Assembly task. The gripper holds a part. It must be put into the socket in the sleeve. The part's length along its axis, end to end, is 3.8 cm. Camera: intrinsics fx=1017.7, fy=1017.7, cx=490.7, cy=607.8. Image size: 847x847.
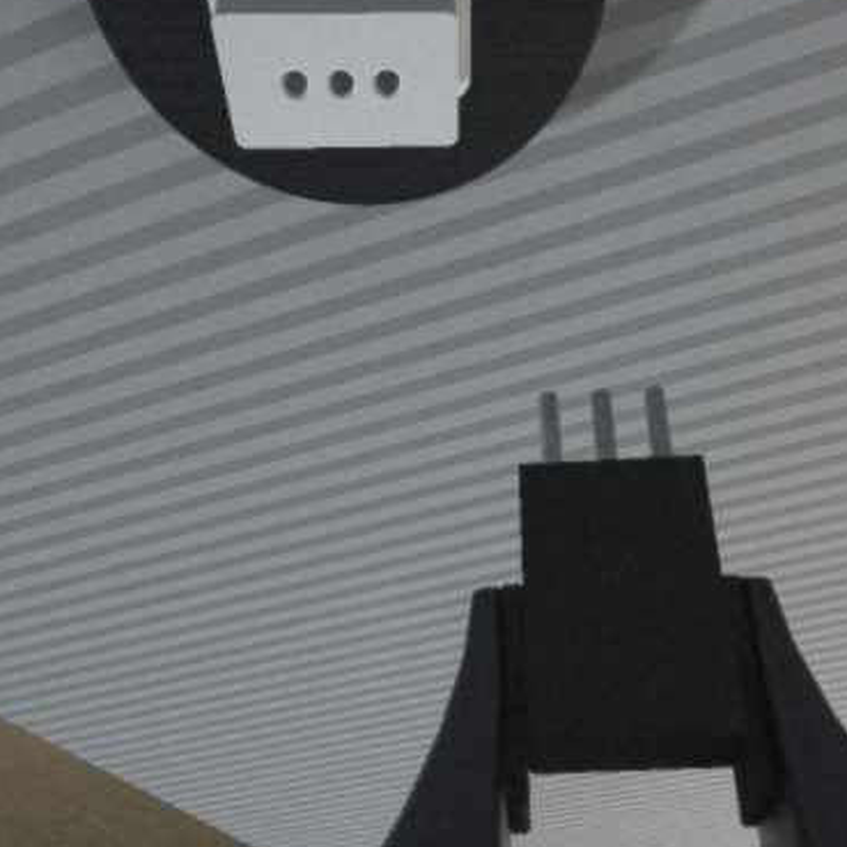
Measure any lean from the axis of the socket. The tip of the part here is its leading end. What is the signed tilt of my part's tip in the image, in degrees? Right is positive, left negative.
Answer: 2.8°

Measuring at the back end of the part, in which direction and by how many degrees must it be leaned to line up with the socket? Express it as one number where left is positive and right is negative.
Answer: -2.8°

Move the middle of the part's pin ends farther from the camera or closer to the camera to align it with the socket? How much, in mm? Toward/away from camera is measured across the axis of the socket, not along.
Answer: 6.8 mm closer

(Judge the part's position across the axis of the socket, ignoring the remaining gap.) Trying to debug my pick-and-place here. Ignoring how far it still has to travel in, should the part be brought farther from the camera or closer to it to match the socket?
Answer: Closer

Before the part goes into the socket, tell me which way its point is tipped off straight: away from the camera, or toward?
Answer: Away

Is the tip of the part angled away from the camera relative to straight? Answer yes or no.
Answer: yes

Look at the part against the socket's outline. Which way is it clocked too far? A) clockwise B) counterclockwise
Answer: B

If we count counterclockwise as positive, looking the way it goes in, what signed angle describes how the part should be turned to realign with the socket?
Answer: -5.2°

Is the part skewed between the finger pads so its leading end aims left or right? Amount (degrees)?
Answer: 0.3° left
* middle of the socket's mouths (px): [341, 84]
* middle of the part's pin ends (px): [600, 395]
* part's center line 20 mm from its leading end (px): [617, 565]
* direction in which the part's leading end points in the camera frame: [-0.01, -0.84, 0.54]
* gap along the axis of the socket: 41.5 mm
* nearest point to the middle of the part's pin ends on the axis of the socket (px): [336, 364]
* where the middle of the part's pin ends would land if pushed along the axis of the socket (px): [559, 124]
